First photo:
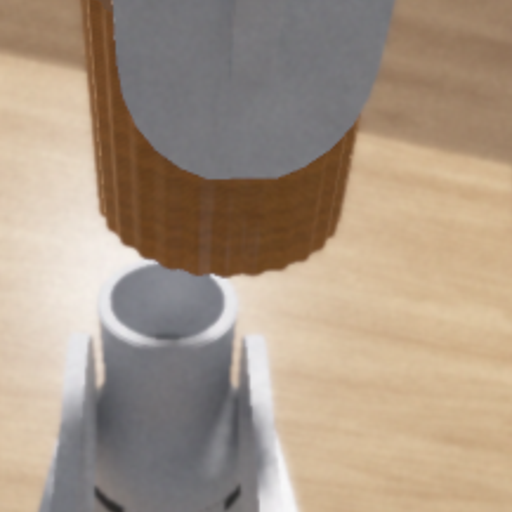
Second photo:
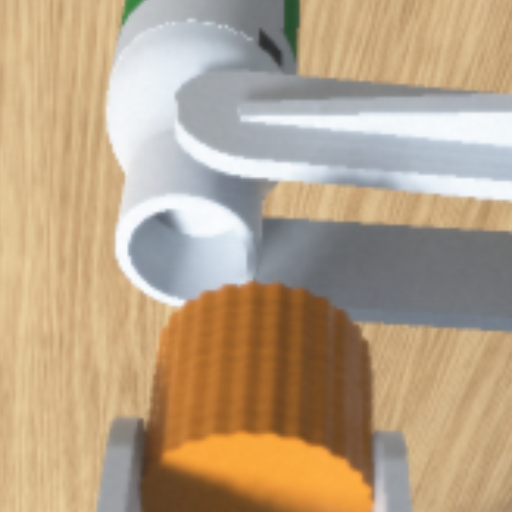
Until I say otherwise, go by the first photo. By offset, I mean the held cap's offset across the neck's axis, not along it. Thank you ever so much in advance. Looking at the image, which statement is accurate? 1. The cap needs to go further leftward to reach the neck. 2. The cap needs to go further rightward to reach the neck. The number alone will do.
1
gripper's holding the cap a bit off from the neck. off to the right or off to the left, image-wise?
to the right
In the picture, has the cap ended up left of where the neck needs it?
No
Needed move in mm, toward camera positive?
-10.1 mm
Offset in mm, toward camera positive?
10.1 mm
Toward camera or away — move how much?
10.1 mm away from the camera.
